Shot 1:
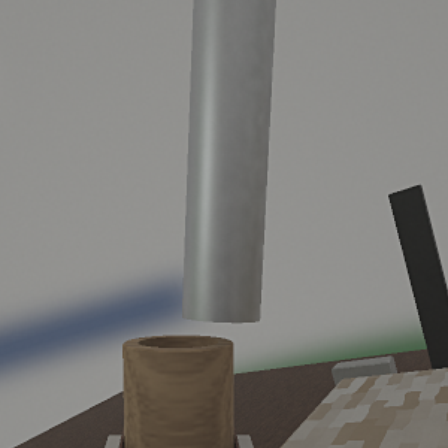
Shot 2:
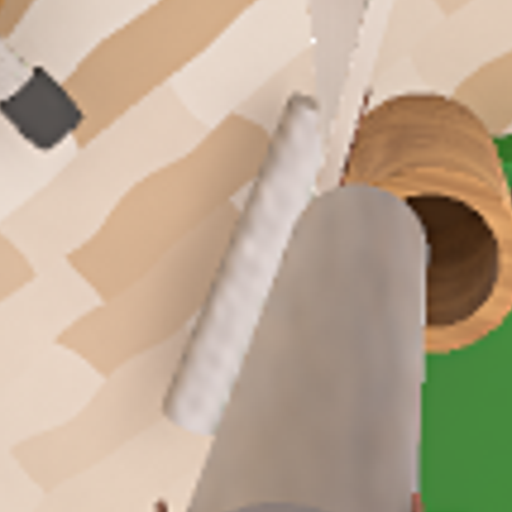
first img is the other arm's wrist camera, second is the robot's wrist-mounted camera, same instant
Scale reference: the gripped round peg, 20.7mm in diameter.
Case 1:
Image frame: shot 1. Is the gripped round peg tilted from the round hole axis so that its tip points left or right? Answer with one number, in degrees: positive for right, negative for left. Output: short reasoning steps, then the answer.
Tip at (220, 318)
50 mm back along its center line: (229, 124)
If it were straight, that would be at (220, 125)
The difference has a component of 8.8 px right
At about 3.9 px/mm, that's 8.8 / 3.9 = 2.3 mm
Its tail end leans asin(2.3 / 50) = 3° that way, so its tip points left
=> -3
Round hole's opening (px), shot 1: (178, 341)
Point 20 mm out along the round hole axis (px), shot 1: (177, 266)
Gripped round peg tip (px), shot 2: (357, 252)
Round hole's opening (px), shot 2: (429, 262)
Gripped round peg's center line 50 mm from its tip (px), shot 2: (333, 369)
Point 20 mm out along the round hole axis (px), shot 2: (434, 304)
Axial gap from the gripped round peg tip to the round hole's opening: 6.2 mm
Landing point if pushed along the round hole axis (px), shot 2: (358, 240)
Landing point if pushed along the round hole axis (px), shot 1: (220, 341)
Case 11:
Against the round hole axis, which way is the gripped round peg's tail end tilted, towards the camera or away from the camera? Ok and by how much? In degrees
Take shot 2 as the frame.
Towards, 1°
